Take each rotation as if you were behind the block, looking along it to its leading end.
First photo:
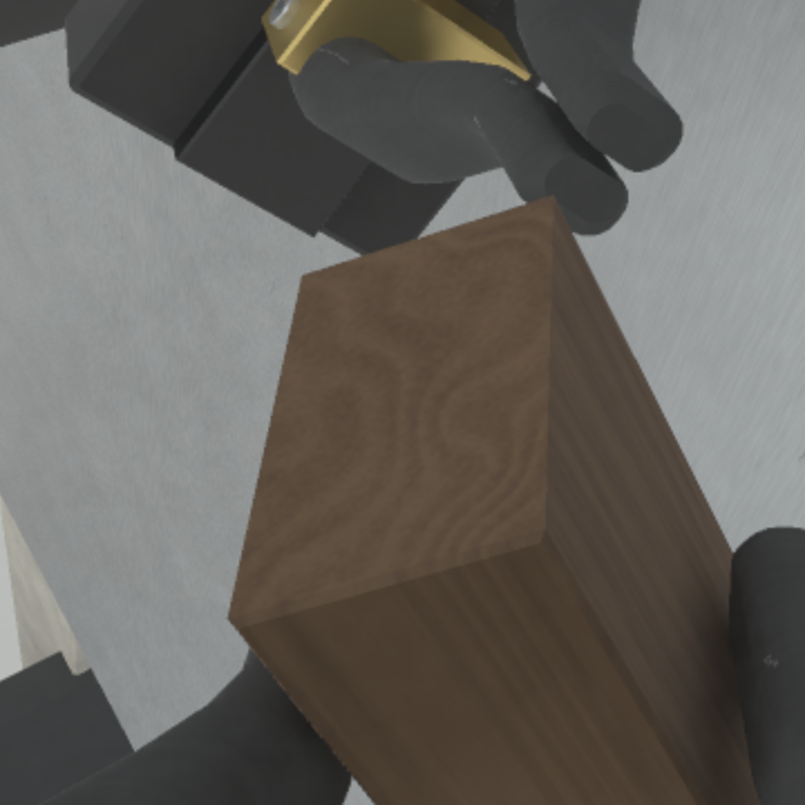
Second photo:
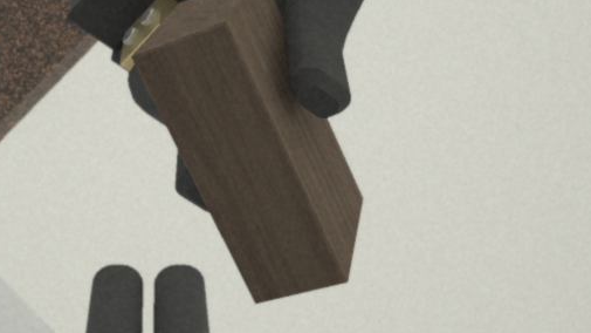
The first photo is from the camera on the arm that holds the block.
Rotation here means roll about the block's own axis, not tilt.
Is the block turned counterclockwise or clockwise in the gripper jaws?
Counterclockwise

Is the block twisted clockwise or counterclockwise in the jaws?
Counterclockwise
